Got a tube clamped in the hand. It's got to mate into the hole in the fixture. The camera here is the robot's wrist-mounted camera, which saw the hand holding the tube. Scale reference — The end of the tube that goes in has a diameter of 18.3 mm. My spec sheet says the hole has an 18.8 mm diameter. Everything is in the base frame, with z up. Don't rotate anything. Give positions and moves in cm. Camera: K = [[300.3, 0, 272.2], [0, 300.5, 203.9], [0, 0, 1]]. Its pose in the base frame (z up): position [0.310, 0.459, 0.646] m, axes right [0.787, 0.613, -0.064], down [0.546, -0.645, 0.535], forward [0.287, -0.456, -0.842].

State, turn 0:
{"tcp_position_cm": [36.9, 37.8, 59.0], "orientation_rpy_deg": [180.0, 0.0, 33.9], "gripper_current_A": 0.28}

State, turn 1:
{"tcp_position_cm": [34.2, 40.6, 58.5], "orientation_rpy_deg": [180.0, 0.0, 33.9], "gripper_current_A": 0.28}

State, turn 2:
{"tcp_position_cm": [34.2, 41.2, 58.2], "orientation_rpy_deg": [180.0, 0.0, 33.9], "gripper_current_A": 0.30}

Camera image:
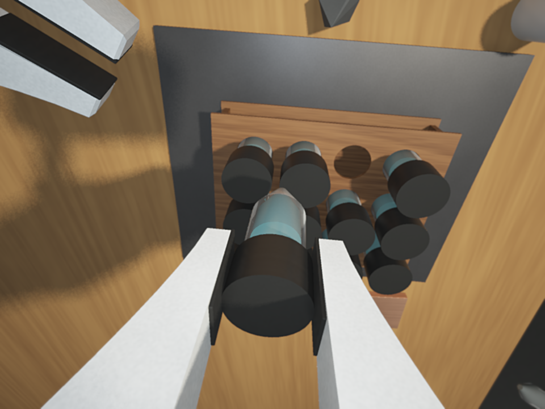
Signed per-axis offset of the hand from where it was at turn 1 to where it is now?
[0.0, 0.6, -0.3]
